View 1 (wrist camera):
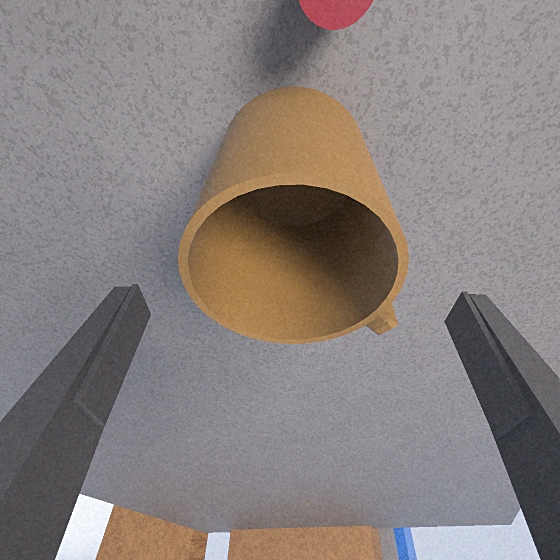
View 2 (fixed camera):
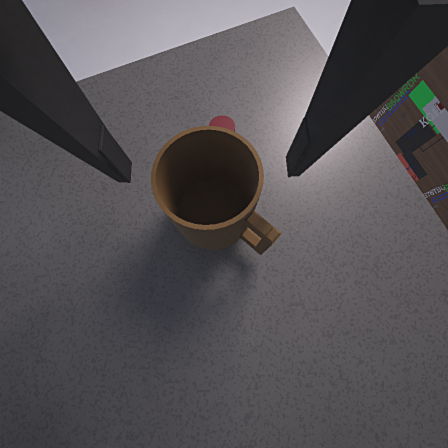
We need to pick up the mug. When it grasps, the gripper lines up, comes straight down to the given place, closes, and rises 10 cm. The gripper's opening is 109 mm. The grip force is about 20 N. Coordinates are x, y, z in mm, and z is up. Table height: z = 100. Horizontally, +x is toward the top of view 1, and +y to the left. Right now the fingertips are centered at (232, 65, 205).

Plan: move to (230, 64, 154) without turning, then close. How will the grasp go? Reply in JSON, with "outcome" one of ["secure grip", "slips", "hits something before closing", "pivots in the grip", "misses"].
{"outcome": "secure grip"}
